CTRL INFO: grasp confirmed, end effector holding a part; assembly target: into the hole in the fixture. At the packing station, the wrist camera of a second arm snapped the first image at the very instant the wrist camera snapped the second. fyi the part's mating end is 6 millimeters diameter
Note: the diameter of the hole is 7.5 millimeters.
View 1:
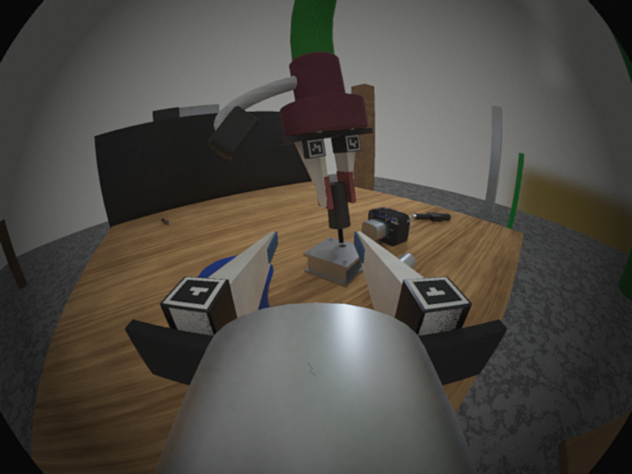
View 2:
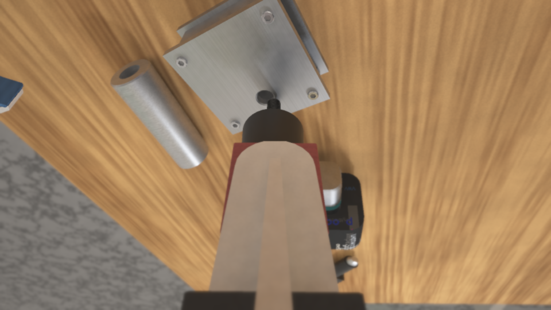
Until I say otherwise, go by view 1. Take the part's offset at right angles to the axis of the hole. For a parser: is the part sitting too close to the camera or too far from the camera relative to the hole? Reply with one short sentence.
It is too far from the camera.
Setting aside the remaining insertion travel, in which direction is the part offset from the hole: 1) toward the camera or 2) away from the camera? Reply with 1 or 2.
2
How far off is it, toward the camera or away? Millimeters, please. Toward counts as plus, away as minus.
-3.9 mm
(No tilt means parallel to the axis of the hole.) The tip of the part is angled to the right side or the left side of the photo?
It is angled to the right side.
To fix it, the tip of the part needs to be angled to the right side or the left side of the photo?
It needs to be angled to the left side.
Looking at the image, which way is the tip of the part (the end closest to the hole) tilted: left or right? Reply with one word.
right
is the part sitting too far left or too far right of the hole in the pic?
too far left
